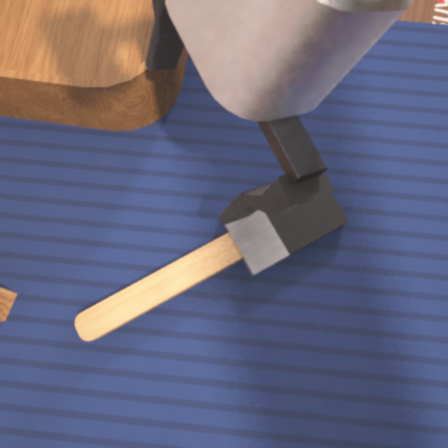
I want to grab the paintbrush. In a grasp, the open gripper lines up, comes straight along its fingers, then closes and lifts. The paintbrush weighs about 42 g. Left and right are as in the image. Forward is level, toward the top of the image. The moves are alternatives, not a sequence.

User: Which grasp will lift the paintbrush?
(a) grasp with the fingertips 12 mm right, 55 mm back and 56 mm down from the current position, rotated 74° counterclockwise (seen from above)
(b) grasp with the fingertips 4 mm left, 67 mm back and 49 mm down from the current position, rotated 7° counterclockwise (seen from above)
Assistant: (b)

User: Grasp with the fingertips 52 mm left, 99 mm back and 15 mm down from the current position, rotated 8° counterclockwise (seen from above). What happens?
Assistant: The fingers miss it, and close on air.

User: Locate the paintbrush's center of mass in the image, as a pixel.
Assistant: [233, 247]

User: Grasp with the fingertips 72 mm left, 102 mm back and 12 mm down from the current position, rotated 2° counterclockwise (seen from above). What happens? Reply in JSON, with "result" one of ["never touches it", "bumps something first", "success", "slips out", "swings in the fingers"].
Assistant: {"result": "never touches it"}

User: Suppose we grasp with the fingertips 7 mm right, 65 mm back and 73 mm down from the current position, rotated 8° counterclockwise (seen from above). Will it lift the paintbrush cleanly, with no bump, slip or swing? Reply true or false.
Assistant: false
